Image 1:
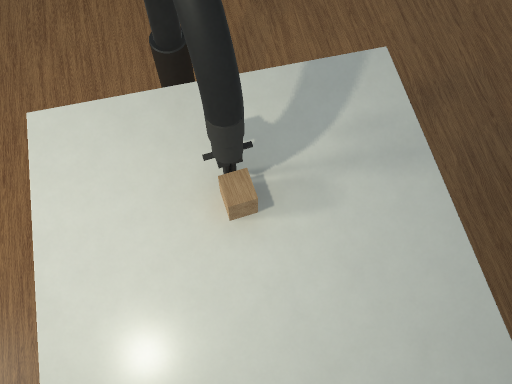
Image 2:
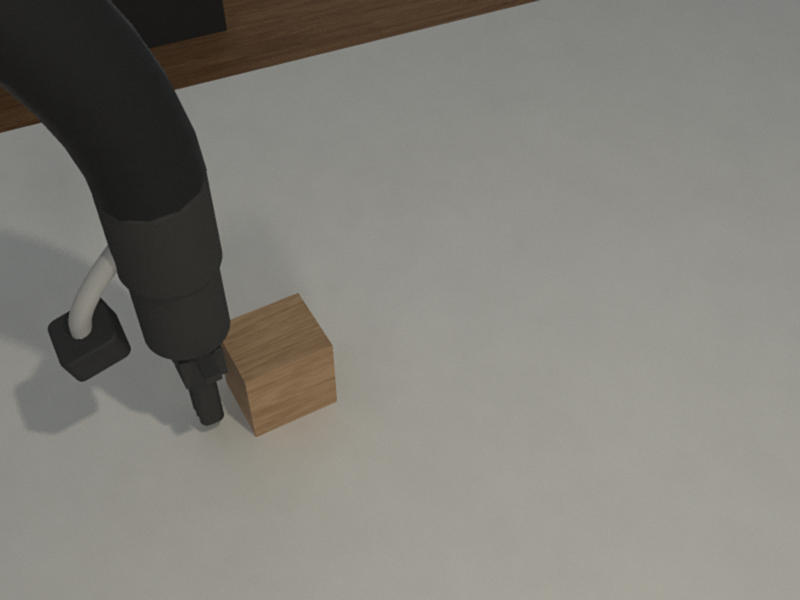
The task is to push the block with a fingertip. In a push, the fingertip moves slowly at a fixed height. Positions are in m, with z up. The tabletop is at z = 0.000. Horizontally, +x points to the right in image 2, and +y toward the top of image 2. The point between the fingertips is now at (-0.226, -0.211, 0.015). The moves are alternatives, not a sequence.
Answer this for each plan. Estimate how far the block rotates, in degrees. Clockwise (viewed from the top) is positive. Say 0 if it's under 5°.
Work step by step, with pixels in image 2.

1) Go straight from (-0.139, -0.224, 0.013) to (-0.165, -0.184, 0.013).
Center of mass: (277, 364)
Path: (323, 426) to (292, 383)
Looking along the push, its line passes 0.008 m right of the center of mass.
Pushing on the right turns it counterclockwise.
Answer: -13

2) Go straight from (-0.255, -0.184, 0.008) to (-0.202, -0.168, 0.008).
Center of mass: (277, 364)
Path: (177, 387) to (248, 371)
Looking along the push, its line passes 0.021 m left of the center of mass.
Pushing on the left turns it clockwise.
Answer: 14

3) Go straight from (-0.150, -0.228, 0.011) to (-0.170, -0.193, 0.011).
Center of mass: (277, 364)
Path: (308, 432) to (286, 393)
The line of the push goes through the center of mass.
That leaves almost no lever to turn it.
Answer: 0
